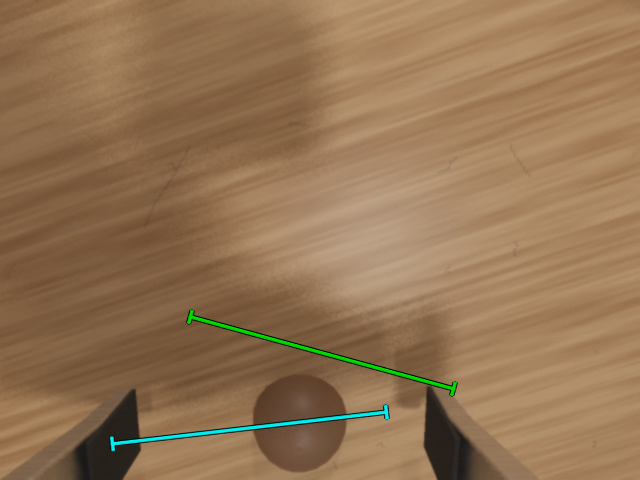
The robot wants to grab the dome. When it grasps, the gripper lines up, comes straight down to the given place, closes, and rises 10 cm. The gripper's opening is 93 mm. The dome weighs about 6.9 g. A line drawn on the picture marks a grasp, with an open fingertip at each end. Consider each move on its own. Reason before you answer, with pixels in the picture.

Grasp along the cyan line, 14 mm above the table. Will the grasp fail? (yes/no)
Open fingertips: (112, 443) and (386, 412)
Way in: clear.
The fingers overlap it by 3 mm from their tips.
They meet a corner or a slope.
That's too steep for friction to hold.
Answer: yes

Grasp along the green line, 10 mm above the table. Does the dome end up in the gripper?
Open fingertips: (190, 316) and (453, 388)
Way in: clear.
Between the pads: nothing. They close 7 mm to the side of it.
Answer: No.
